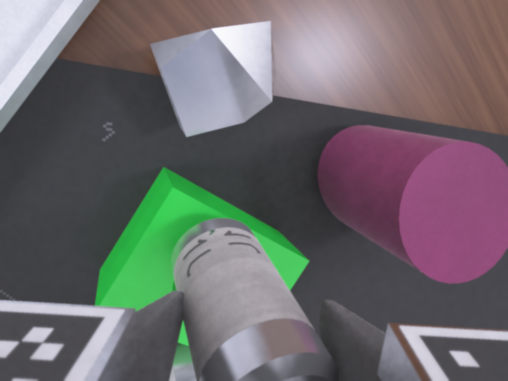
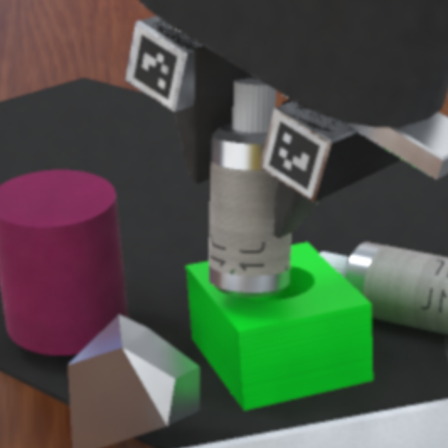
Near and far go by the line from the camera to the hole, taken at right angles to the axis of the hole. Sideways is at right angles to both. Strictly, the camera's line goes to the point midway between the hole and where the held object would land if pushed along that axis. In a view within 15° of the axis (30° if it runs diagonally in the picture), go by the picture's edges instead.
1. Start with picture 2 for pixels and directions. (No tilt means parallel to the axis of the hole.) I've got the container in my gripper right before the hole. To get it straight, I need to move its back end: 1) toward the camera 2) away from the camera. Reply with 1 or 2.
1

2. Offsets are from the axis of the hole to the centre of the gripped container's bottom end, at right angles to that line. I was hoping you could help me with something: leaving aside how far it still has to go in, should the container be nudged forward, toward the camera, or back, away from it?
back

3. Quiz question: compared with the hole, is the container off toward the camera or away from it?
Toward it

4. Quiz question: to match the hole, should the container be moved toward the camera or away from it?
Away from it

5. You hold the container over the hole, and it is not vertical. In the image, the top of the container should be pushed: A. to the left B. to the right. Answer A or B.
A

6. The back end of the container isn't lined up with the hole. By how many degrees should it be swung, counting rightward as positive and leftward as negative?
-5°

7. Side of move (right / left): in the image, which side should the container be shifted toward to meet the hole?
Right
